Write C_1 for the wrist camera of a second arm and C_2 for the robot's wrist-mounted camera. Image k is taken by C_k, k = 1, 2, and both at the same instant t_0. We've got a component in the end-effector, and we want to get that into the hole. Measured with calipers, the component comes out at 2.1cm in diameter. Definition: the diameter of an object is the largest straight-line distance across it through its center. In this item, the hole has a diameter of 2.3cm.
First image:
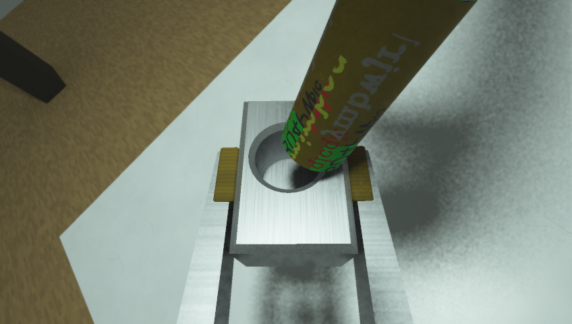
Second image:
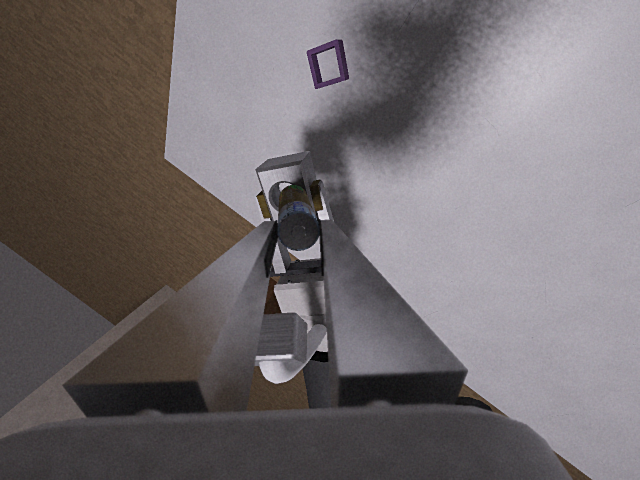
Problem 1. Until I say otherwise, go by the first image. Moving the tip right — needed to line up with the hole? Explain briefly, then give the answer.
Tip at (314, 143), hole at (288, 154)
Gap along the axis ≈ 6.5 mm
Pushed straight in, it lands at (313, 153)
Its miss has a component of 24.3 px right
Scale that way ≈ 3.02 px/mm
Offset = 24.3 / 3.02 = 8.0 mm
Final answer: no
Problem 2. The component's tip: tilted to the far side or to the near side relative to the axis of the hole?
near side
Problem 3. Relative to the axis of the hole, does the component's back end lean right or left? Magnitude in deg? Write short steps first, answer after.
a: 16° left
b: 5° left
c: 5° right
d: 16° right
Tip at (314, 143)
30 mm back along its center line: (362, 63)
If it were straight, that would be at (324, 68)
The difference has a component of 39.2 px right
At about 4.7 px/mm, that's 39.2 / 4.7 = 8.3 mm
Its back end leans asin(8.3 / 30) = 16° that way, so its tip points left
Final answer: d
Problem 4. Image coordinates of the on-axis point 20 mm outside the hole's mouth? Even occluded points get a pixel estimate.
(287, 118)
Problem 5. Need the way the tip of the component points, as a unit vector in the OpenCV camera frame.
[-0.26, 0.52, 0.81]
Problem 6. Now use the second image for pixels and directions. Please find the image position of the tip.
(293, 199)
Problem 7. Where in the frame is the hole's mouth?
(285, 198)
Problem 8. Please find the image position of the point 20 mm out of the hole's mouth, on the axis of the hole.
(278, 208)
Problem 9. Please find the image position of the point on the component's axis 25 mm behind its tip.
(294, 207)
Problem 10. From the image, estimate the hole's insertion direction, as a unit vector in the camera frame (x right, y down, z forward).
[0.13, -0.50, 0.85]
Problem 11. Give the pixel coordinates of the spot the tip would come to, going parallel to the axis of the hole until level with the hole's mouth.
(295, 195)
